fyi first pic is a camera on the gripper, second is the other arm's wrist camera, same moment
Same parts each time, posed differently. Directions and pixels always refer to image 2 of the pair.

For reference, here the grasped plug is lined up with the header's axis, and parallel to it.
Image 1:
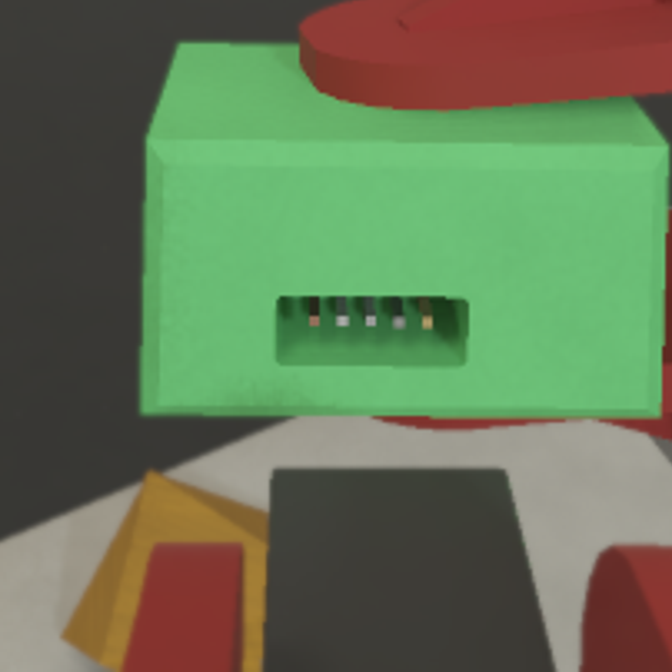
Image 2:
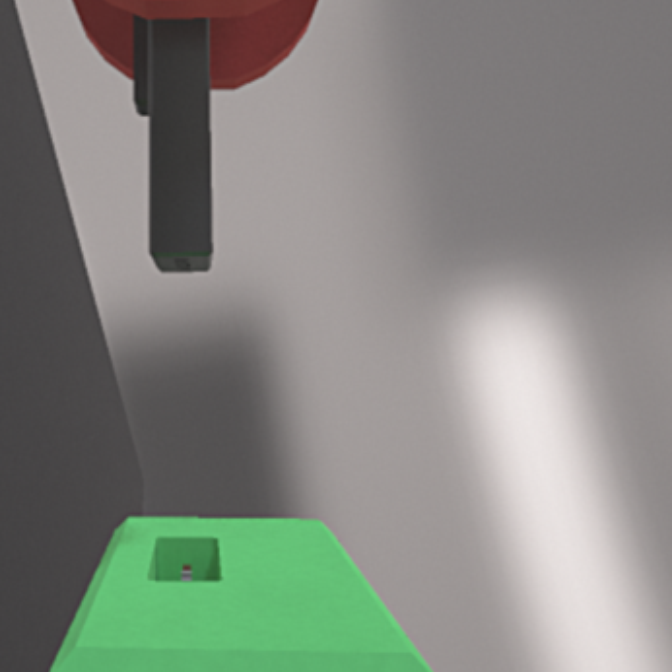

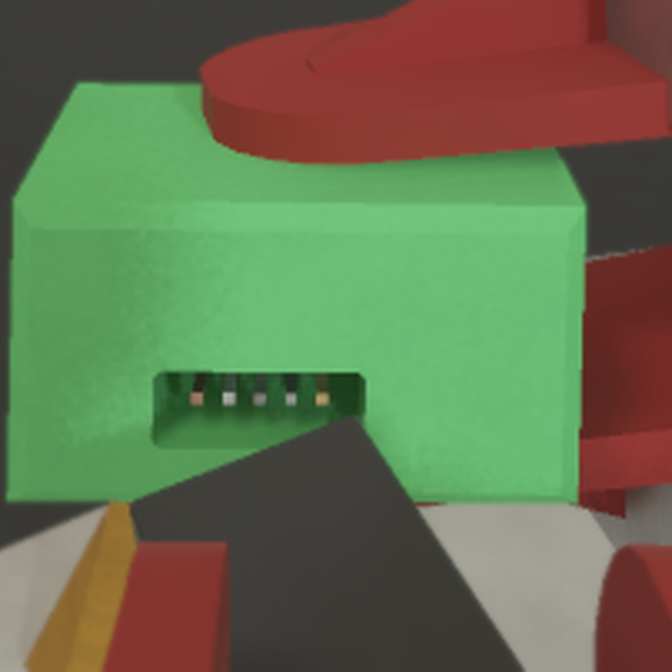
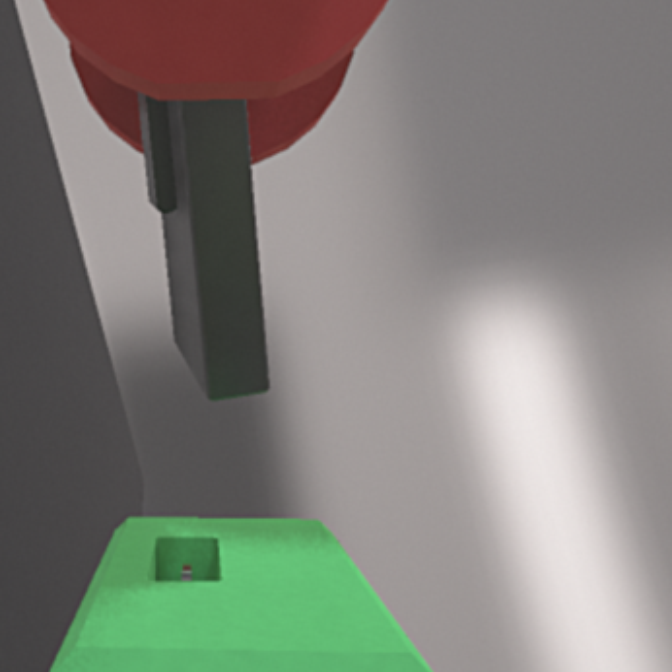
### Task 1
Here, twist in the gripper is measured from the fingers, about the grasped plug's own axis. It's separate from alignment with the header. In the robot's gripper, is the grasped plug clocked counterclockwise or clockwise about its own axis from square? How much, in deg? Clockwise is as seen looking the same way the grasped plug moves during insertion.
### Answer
Counterclockwise, 10°

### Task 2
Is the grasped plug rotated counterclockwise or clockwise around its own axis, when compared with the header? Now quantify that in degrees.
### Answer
Counterclockwise, 11°

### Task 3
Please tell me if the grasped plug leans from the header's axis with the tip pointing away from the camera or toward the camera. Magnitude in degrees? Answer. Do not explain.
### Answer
Away, 20°
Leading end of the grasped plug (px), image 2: [218, 365]
